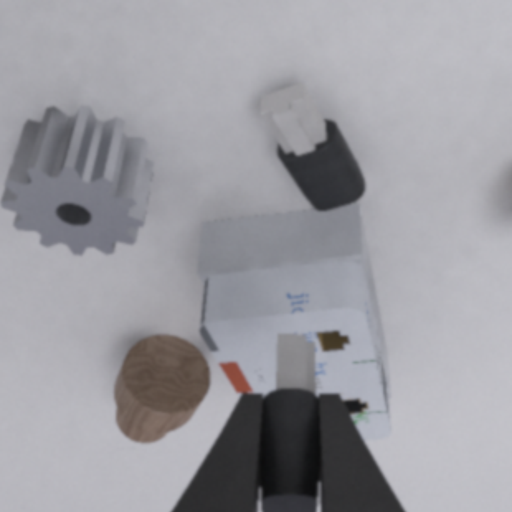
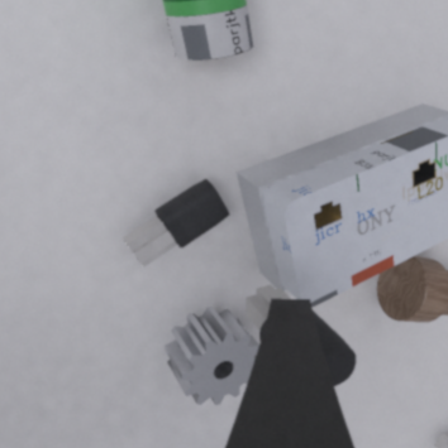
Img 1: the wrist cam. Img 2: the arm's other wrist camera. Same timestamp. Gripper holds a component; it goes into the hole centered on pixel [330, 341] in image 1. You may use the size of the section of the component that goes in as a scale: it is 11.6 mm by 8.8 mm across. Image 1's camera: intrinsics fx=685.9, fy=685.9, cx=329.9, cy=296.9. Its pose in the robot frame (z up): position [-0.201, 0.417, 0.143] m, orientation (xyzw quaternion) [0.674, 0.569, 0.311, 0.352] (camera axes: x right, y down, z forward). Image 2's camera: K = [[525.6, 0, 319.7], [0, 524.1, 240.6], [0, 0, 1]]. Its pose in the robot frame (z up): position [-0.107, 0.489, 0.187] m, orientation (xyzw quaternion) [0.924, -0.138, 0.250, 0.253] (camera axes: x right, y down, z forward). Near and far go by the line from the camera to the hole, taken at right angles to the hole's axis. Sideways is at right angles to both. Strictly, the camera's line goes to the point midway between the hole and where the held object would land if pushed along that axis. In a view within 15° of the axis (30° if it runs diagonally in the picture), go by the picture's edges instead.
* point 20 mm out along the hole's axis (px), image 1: [332, 401]
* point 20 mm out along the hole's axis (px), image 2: [359, 237]
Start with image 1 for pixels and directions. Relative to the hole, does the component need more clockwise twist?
No.
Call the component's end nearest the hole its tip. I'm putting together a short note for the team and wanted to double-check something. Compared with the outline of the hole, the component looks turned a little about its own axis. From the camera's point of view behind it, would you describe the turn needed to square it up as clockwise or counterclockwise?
Counterclockwise
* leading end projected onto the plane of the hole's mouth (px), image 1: [292, 262]
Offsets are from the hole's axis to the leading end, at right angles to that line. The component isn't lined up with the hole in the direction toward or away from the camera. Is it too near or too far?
Too near
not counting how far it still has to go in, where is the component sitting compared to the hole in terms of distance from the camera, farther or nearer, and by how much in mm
nearer, 39.7 mm
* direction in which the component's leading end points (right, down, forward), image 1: [-0.02, -0.83, 0.56]
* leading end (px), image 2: [263, 301]
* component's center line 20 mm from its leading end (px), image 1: [290, 425]
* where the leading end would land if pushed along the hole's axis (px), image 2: [231, 267]
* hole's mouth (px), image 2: [328, 216]
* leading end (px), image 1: [291, 346]
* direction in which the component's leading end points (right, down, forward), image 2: [-0.53, -0.40, 0.75]
